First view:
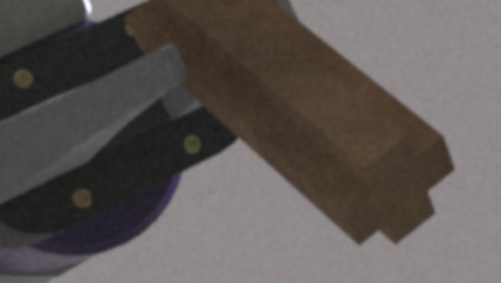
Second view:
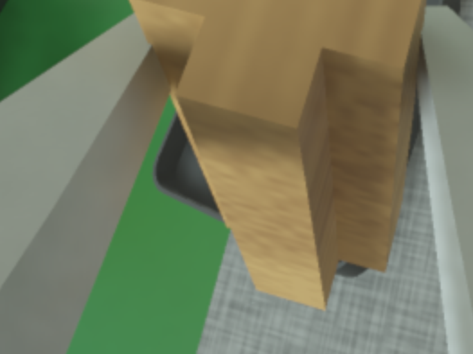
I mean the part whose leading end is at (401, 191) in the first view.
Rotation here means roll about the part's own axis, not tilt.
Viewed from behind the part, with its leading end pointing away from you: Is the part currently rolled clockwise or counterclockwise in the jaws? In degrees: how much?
clockwise, 15°

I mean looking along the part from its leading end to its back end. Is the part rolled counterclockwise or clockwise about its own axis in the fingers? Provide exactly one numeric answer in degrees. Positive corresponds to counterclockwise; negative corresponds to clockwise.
+15

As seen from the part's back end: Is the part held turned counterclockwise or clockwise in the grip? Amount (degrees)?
clockwise, 15°

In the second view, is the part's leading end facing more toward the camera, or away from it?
away

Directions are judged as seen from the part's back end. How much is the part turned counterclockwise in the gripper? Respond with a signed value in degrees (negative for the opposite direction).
-15
